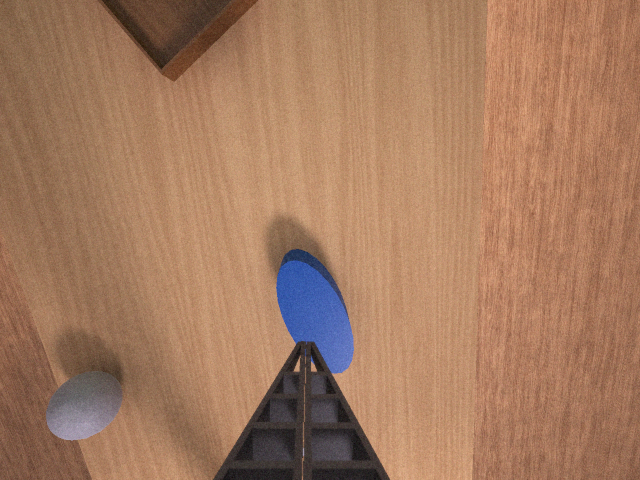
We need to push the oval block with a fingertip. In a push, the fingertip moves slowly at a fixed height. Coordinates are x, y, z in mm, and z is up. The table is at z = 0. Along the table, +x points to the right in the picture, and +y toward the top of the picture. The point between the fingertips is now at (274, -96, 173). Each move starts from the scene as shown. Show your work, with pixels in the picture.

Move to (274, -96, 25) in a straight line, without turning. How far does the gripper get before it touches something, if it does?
Path of the gripper's tip: (306, 345) to (308, 259)
Height above the table: 173 mm to 25 mm
After 134 mm, a finger hits the oval block at (308, 266).
Answer: About 134 mm

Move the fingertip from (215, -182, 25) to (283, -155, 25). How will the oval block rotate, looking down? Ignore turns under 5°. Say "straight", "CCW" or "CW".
Center of mass: (315, 310)
Path: (253, 336) to (317, 312)
The line of the push goes through the center of mass.
That leaves almost no lever to turn it.
Answer: straight

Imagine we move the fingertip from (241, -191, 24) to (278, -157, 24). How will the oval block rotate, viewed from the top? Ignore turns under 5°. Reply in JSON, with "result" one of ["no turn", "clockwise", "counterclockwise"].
Center of mass: (315, 310)
Path: (278, 343) to (312, 313)
Looking along the push, its line passes 1 mm left of the center of mass.
That leaves almost no lever to turn it.
Answer: {"result": "no turn"}

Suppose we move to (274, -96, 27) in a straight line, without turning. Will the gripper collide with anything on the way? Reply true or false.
Path of the gripper's tip: (306, 345) to (308, 260)
Height above the table: 173 mm to 27 mm
After 134 mm, a finger hits the oval block at (310, 266).
Answer: true
